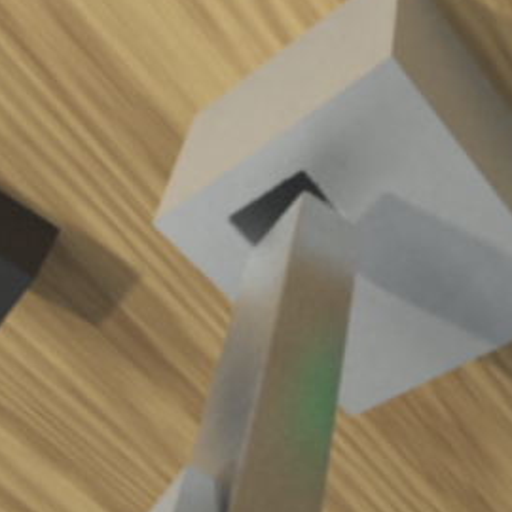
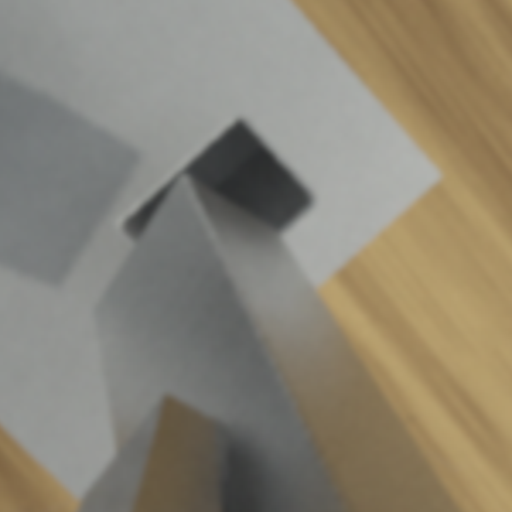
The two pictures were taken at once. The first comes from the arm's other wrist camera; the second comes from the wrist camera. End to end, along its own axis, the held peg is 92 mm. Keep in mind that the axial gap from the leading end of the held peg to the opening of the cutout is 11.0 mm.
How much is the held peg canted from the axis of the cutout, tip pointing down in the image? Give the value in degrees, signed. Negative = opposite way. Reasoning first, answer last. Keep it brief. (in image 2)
Tip at (185, 271)
50 mm back along its center line: (252, 443)
If it were straight, that would be at (242, 434)
The difference has a component of 9.7 px down in the image
At about 13.01 px/mm, that's 9.7 / 13.01 = 0.7 mm
Its rear end leans asin(0.7 / 50) = 1° that way, so its tip points up in the image
Answer: -1
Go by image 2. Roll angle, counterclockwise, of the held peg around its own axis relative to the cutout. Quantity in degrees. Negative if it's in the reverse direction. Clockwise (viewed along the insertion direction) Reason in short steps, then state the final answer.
Across its tip, its midline runs from (143, 335) to (227, 206)
Matched to the cutout, that would run from (127, 322) to (243, 219)
So it's rolled about 15° counterclockwise
Answer: +15
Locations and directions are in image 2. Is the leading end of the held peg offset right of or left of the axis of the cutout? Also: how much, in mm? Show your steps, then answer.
Tip at (185, 271), cutout at (217, 213)
Gap along the axis ≈ 11.0 mm
Pushed straight in, it lands at (176, 247)
Its miss has a component of 41.5 px left
Scale that way ≈ 9.32 px/mm
Offset = 41.5 / 9.32 = 4.5 mm
Answer: left, 4.5 mm
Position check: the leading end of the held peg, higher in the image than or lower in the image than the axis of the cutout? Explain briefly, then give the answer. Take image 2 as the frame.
Tip at (185, 271), cutout at (217, 213)
Gap along the axis ≈ 11.0 mm
Pushed straight in, it lands at (176, 247)
Its miss has a component of 32.1 px down in the image
Scale that way ≈ 9.09 px/mm
Offset = 32.1 / 9.09 = 3.5 mm
Answer: lower
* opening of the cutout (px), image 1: (286, 219)
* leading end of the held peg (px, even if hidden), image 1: (304, 241)
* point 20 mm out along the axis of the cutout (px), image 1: (271, 288)
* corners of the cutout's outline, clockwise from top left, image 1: (227, 219), (302, 170), (346, 219), (271, 265)
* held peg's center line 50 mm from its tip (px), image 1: (256, 461)
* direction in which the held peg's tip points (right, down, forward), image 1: [0.14, -0.68, 0.72]
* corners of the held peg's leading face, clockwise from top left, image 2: (183, 179), (270, 233), (187, 360), (99, 309)
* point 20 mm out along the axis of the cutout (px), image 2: (238, 256)
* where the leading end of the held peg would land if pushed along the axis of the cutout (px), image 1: (311, 204)
